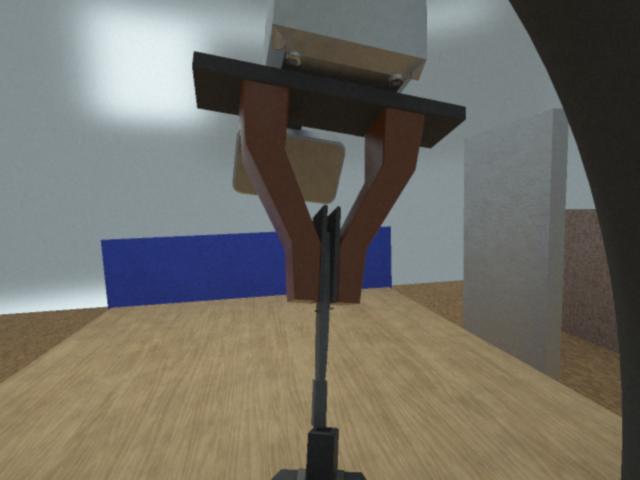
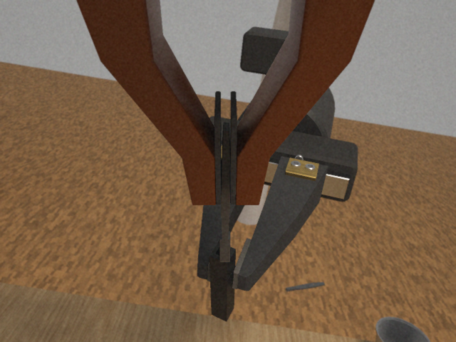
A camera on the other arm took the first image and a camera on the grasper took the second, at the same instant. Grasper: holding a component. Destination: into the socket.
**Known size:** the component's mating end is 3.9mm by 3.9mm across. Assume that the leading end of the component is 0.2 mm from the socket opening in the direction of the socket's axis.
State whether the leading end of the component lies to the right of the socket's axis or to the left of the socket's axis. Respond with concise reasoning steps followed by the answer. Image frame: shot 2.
Leading end at x=224, y=258, socket at x=222, y=251
Gap along the axis ≈ 0.2 mm
Pushed straight in, it lands at x=224, y=258
Its miss has a component of 2.2 px to the right
Scale that way ≈ 2.57 px/mm
Offset = 2.2 / 2.57 = 0.9 mm
Final answer: Right
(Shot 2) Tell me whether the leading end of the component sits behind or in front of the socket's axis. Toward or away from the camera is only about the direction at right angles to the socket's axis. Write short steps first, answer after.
Shot 2: leading end at x=224, y=258, socket at x=222, y=251
Shot 1: leading end at x=318, y=426, socket at x=323, y=429
Let g be the gap along the axis, d the offset away from shot 2's camera, and s the offset to the right in shot 2
s ≈ 0.8 mm
In shot 2 it looks -2.4 mm out along the axis: 0.63 g + 0.78 d = -2.4
In shot 1 it looks 0.8 mm out along the axis: 0.97 g - 0.23 d - 0.06 s = 0.8
Solving: g = 0.1 mm, d = -3.2 mm
Final answer: In front
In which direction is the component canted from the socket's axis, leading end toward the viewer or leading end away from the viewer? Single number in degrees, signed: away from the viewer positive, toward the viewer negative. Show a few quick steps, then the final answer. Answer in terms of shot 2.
Leading end at x=224, y=258
50 mm back along its center line: x=226, y=154
If it were straight, that would be at x=225, y=154
The difference has a component of 0.5 px toward the viewer
At about 1.98 px/mm, that's 0.5 / 1.98 = 0.3 mm
Its back end leans asin(0.3 / 50) = 0° that way
Final answer: 0
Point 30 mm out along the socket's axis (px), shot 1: x=327, y=326
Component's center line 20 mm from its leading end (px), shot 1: x=320, y=357
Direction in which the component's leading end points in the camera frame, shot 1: [-0.04, 0.98, -0.19]
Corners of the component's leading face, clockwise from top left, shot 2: x=219, y=254, x=229, y=254, x=229, y=262, x=219, y=262
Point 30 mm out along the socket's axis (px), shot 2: x=222, y=195
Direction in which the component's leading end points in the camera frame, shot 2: [-0.01, 0.77, 0.63]
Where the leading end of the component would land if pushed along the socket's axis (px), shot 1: x=318, y=426
